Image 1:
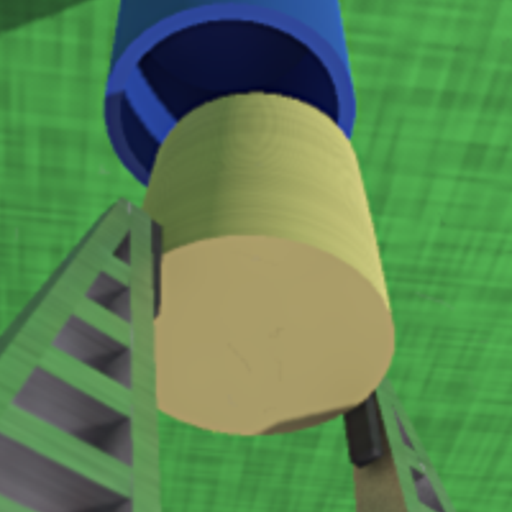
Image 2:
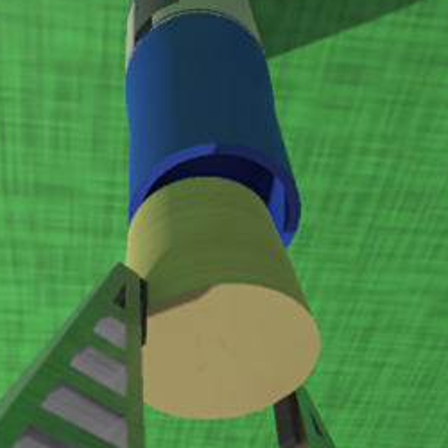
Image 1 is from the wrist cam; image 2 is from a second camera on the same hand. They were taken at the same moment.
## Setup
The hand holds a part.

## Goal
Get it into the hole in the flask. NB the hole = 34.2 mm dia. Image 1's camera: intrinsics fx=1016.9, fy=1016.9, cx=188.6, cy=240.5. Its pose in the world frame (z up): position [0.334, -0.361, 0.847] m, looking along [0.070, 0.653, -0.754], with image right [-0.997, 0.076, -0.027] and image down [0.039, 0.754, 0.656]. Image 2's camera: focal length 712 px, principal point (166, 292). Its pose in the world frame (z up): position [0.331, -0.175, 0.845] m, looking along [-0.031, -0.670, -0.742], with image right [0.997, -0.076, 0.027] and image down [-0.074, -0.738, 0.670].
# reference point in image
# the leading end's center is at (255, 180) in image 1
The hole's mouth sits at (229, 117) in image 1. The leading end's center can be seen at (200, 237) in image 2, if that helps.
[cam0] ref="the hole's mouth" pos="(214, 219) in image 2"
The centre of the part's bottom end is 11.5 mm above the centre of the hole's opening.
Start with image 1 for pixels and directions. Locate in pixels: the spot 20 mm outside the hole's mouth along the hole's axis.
(229, 196)

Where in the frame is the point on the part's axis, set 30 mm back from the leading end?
(251, 321)

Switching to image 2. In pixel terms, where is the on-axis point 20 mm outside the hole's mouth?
(221, 276)

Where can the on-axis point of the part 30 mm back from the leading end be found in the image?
(217, 341)

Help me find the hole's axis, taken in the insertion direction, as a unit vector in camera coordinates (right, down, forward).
[-0.03, -0.67, 0.74]

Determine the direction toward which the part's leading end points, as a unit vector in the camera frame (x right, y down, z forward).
[-0.07, -0.68, 0.73]

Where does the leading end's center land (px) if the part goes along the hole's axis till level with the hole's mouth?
(197, 206)

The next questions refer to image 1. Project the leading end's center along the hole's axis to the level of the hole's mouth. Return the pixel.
(254, 136)

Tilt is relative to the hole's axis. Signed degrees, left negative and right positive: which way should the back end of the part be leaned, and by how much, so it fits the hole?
+2°

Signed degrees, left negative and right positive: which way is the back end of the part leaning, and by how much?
-2°

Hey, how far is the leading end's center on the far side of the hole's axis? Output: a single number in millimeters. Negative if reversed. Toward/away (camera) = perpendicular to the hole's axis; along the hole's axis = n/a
3.9

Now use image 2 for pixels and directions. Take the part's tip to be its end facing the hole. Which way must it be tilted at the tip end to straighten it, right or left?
right
